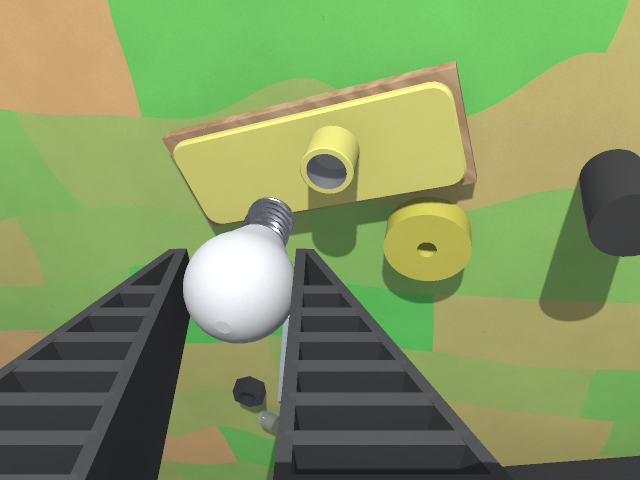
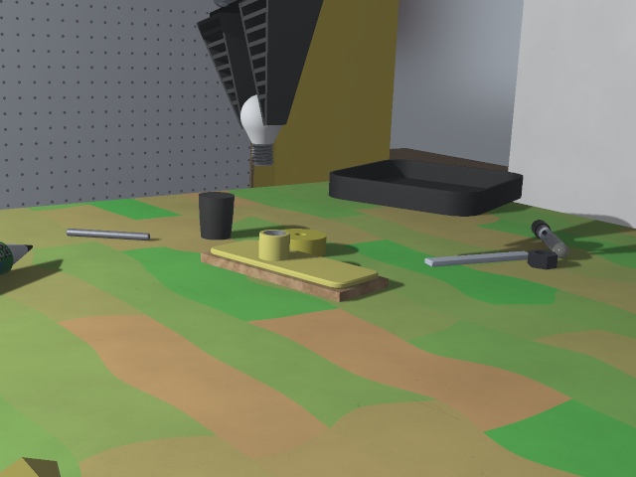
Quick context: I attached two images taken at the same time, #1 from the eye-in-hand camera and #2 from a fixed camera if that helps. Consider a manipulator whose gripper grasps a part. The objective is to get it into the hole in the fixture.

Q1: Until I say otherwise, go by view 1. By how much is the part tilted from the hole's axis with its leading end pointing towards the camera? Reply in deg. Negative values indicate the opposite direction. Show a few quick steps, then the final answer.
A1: If it were straight, the part would be seen about 41° from end-on
It's seen about 39° from end-on
Its back end leans 41 - 39 = 2° towards the camera, so its leading end points away from the camera
Answer: -2
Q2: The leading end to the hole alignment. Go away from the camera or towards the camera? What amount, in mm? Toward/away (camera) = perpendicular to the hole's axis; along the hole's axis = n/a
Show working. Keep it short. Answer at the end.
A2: View 1: leading end at (272, 215), hole at (326, 171)
View 2: leading end at (263, 164), hole at (274, 232)
Let g be the gap along the axis, d the offset away from view 1's camera, and s the offset to the right in view 1
s ≈ -9.9 mm
In view 1 it looks 14.7 mm out along the axis: 0.56 g + 0.83 d + 0.04 s = 14.7
In view 2 it looks 37.2 mm out along the axis: 0.98 g + 0.04 d + 0.22 s = 37.2
Solving: g = 40.6 mm, d = -9.2 mm
Answer: 9.2 mm away
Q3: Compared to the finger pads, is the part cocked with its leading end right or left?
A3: Right
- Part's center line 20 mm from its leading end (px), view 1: (249, 267)
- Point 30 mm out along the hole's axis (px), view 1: (307, 229)
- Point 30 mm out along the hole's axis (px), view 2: (276, 181)
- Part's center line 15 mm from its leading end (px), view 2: (262, 137)
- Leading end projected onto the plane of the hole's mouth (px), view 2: (260, 236)
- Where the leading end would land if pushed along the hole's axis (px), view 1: (306, 136)
